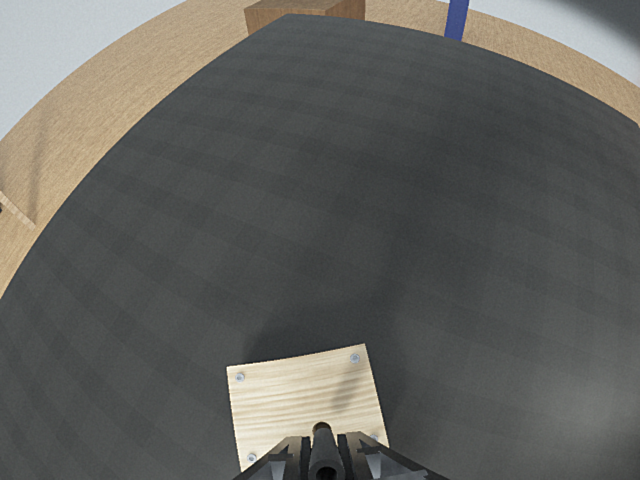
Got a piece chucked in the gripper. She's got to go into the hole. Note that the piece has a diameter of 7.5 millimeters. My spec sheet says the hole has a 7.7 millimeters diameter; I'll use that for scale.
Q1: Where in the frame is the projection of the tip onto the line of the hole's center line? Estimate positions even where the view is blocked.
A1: [320, 432]
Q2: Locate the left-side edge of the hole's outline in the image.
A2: [312, 430]
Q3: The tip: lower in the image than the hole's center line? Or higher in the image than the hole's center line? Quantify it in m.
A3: 0.0019 m lower
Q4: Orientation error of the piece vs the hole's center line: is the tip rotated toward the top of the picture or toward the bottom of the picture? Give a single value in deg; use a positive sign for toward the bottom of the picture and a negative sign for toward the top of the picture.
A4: -3
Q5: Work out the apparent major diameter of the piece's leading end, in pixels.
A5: 21
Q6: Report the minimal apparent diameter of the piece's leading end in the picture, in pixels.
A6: 19
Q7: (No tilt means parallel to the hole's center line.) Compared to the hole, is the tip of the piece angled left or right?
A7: Left.
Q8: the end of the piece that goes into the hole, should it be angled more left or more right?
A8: right
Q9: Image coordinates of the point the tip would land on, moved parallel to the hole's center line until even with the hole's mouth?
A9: [324, 435]
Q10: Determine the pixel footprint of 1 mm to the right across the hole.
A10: 2.5
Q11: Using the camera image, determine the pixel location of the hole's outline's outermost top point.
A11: [321, 421]
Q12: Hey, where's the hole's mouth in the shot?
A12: [321, 430]
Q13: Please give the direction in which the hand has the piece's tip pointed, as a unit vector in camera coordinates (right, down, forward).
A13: [0.00, 0.47, 0.88]
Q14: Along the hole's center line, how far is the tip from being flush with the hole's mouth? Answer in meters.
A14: Hard to tell from nearly end-on: about 0.0040 to 0.0180 m. A side view would settle it.
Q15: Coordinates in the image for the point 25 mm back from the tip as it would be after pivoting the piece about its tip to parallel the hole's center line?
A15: [320, 445]
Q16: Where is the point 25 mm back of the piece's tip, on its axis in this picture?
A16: [324, 449]
